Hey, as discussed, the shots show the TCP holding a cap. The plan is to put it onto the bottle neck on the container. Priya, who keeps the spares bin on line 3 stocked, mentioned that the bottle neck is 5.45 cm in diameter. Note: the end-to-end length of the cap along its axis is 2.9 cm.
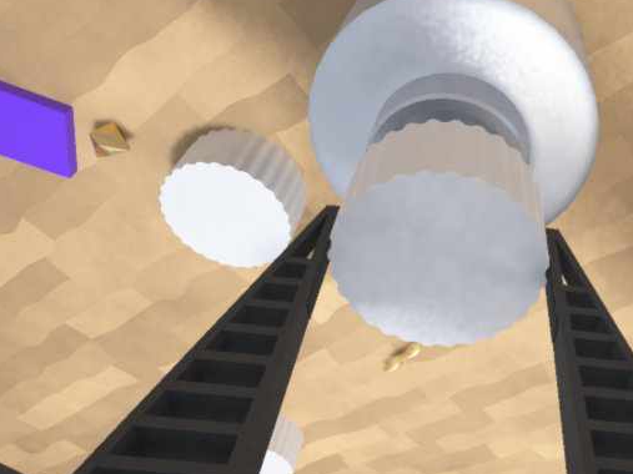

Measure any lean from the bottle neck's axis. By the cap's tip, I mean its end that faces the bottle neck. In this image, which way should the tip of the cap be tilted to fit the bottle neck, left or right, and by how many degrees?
Right, 2 degrees

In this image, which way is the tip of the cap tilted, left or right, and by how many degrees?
Left, 2 degrees

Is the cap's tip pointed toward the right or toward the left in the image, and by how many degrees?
Toward the left, 2°

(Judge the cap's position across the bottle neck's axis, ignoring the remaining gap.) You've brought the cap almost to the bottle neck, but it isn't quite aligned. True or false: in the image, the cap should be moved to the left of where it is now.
True

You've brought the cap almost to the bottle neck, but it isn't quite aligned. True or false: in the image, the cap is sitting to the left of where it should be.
False

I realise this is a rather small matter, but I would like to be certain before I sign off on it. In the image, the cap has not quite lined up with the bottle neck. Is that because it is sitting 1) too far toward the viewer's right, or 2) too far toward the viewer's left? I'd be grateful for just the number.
1

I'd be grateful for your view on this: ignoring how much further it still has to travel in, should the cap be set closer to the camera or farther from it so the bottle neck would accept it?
closer

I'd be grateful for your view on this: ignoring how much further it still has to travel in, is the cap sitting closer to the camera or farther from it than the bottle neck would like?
farther

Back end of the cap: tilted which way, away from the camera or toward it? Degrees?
Toward the camera, 4°

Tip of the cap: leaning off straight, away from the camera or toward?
Away

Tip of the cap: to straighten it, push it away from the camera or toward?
Toward
